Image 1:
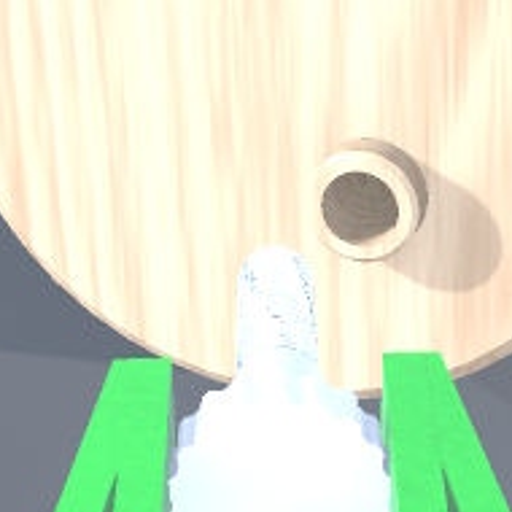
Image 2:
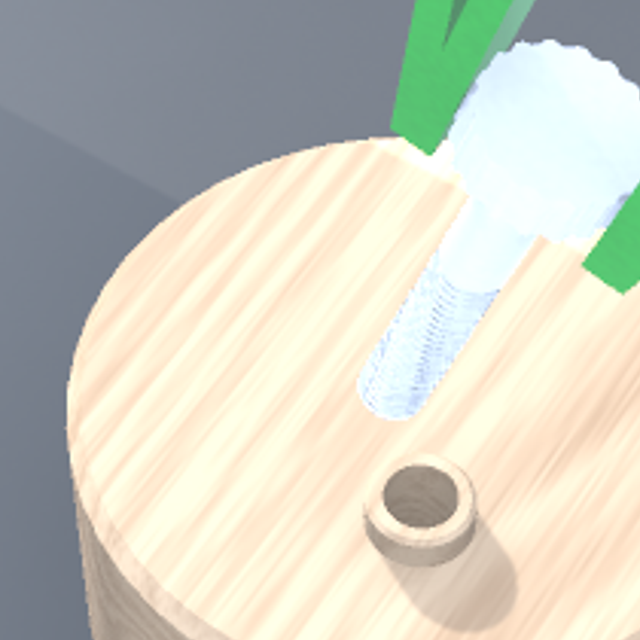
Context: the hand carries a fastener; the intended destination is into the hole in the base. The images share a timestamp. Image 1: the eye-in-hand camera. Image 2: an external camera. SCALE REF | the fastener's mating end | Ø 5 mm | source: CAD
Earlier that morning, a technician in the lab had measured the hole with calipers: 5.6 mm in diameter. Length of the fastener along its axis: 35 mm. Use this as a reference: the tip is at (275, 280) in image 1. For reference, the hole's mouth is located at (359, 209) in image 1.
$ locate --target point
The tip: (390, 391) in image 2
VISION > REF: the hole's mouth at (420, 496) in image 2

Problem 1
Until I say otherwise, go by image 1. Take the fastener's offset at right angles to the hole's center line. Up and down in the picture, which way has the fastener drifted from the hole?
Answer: Down

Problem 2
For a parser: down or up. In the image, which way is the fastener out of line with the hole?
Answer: down
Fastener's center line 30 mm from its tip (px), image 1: (279, 468)

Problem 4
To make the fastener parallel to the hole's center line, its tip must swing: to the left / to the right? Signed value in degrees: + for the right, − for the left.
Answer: 17

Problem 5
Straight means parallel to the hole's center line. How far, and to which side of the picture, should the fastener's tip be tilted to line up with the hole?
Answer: 17° to the right
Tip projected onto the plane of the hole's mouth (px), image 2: (386, 487)
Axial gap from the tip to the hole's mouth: 12 mm
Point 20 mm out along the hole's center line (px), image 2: (429, 331)
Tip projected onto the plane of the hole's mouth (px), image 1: (325, 215)

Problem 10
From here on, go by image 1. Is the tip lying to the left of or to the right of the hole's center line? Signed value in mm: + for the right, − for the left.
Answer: -2

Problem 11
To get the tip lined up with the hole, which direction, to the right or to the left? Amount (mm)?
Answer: Right, 2 mm
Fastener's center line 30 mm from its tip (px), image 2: (538, 162)

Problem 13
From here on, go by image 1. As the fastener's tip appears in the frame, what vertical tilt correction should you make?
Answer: Tip tilted up

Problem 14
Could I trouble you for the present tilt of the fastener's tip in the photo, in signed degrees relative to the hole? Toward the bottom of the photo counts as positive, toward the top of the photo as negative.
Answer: +3°
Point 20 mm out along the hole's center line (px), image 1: (277, 321)

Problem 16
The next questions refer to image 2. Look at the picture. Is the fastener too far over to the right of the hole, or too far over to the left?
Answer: left

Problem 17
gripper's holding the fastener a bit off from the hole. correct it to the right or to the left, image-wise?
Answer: to the right
